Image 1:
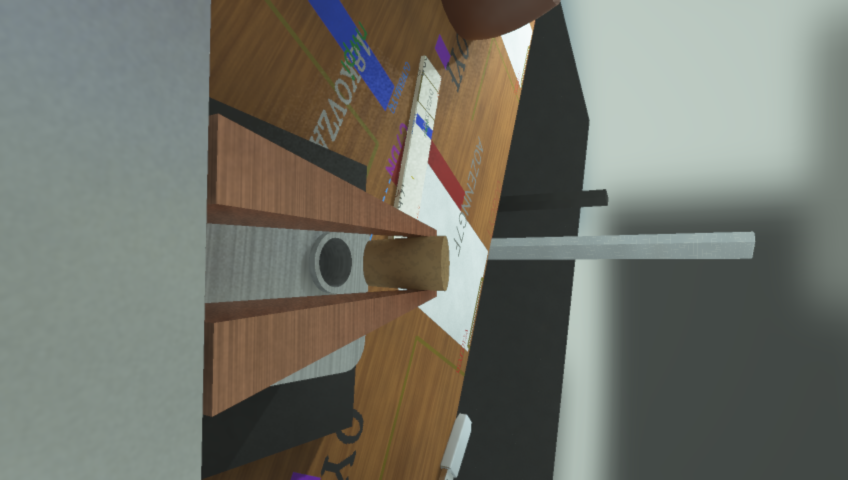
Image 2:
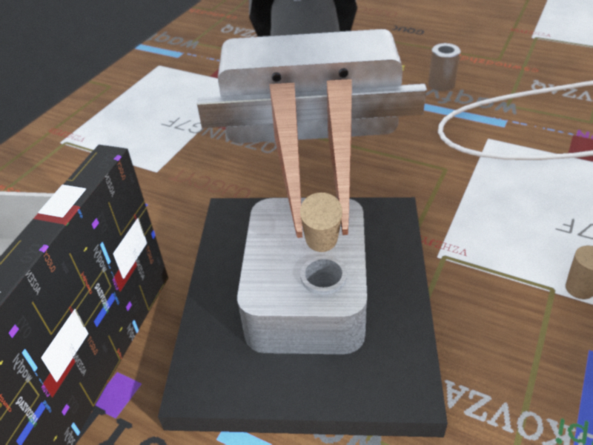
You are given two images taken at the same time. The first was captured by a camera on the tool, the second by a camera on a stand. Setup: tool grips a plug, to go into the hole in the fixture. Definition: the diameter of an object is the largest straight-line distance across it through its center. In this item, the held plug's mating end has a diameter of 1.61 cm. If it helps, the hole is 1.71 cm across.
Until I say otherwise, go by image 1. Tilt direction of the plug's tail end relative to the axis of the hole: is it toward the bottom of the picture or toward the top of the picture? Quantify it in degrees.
0°
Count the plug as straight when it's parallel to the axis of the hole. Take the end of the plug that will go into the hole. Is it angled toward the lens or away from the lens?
Toward the lens
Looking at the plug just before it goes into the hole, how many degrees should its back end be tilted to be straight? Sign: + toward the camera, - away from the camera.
+18°
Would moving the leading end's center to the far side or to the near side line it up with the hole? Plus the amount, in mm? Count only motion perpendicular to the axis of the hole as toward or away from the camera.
Far side, 5.1 mm
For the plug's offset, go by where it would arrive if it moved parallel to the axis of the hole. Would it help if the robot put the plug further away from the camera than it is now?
Yes
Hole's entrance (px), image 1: (336, 262)
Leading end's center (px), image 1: (370, 263)
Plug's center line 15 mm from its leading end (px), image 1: (416, 263)
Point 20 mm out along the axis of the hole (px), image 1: (384, 262)
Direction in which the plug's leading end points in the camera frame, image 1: [-0.98, 0.01, 0.18]
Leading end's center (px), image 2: (321, 237)
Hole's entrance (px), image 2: (323, 273)
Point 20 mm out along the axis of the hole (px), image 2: (322, 242)
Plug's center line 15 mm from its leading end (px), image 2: (321, 221)
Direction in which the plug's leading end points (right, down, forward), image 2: [0.04, 0.47, 0.88]
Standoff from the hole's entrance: 18.1 mm
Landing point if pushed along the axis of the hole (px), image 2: (322, 264)
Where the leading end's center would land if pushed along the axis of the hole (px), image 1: (326, 263)
